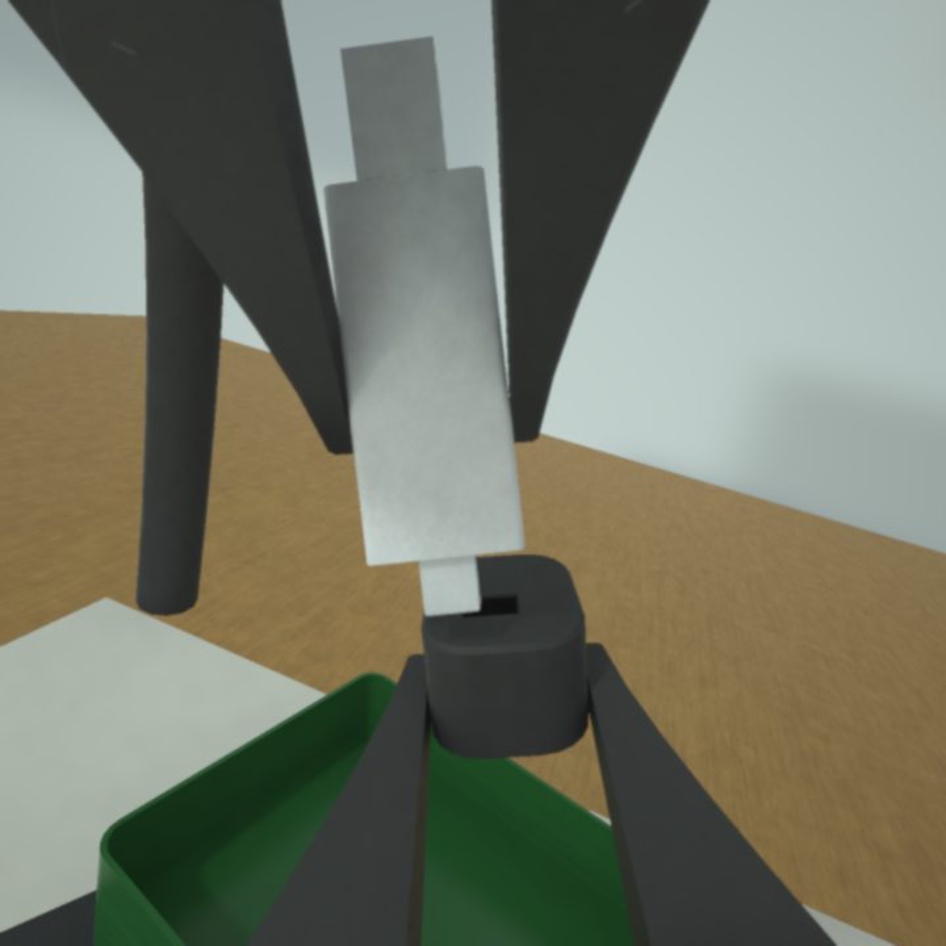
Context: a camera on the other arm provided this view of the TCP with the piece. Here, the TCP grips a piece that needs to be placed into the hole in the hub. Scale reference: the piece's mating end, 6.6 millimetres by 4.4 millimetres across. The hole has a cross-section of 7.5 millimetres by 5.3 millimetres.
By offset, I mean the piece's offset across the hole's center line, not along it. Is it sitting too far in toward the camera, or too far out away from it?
Too far in toward the camera

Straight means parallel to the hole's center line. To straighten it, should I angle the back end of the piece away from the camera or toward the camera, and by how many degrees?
Toward the camera, 13 degrees

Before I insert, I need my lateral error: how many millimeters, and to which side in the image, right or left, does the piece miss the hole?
5 mm, left
